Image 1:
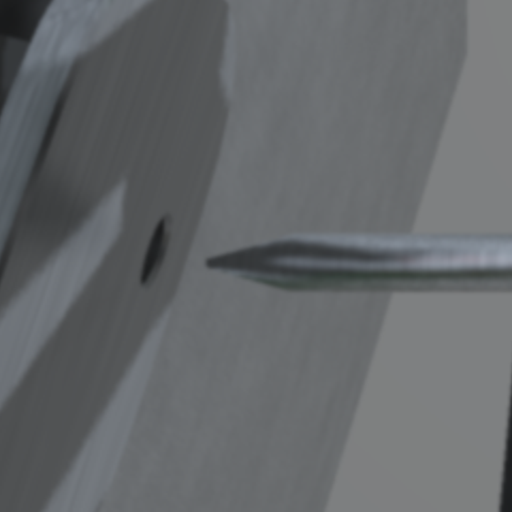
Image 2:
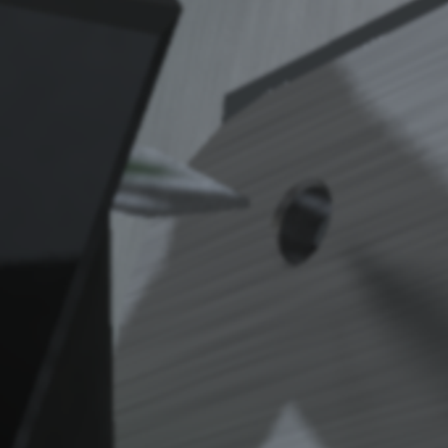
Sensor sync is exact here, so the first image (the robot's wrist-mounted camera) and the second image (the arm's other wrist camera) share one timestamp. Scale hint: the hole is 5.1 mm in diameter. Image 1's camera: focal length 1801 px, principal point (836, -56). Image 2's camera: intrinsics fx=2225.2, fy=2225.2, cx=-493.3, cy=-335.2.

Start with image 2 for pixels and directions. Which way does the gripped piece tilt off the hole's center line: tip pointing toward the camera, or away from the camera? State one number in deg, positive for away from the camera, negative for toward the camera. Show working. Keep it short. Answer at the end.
If it were straight, the gripped piece would be seen about 59° from end-on
It's seen about 66° from end-on
Its tail end leans 66 - 59 = 7° away from the camera, so its tip points toward the camera
Answer: -7
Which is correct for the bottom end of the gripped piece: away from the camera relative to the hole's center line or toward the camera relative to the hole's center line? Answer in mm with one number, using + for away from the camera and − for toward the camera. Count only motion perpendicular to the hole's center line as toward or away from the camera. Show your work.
Image 2: tip at (247, 203), hole at (300, 222)
Image 1: tip at (207, 263), hole at (156, 251)
Let g be the gap along the axis, d the offset away from image 2's camera, and s the offset downward in image 2
s ≈ 0.3 mm
In image 2 it looks 3.2 mm out along the axis: 0.84 g + 0.54 d = 3.2
In image 1 it looks 0.0 mm across the axis (down is positive): -0.81 d - 0.58 s = 0.0
Solving: g = 3.9 mm, d = -0.2 mm
Answer: -0.2
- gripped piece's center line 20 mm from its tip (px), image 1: (475, 263)
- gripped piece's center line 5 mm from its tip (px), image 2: (170, 188)
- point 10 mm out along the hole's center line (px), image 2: (164, 158)
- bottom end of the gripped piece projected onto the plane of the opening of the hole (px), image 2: (299, 227)
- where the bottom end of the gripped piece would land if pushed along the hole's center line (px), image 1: (155, 251)
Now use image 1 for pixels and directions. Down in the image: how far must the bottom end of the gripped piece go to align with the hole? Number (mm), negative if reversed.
0.0
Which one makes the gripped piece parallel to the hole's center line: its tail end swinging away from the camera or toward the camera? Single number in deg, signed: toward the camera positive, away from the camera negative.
-8
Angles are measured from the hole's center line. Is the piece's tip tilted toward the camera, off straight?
No.
